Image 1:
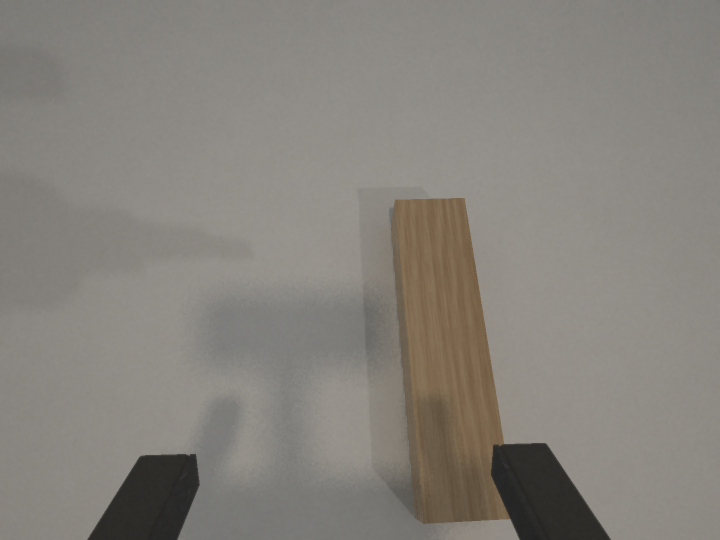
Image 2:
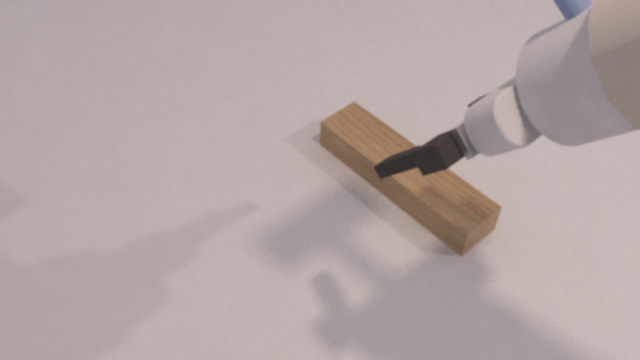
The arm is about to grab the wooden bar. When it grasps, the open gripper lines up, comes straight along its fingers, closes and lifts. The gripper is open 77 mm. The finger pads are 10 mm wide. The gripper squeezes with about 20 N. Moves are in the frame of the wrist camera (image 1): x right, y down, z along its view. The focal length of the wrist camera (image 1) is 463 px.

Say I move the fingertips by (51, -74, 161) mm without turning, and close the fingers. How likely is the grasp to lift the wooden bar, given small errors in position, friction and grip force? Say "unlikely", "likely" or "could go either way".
could go either way
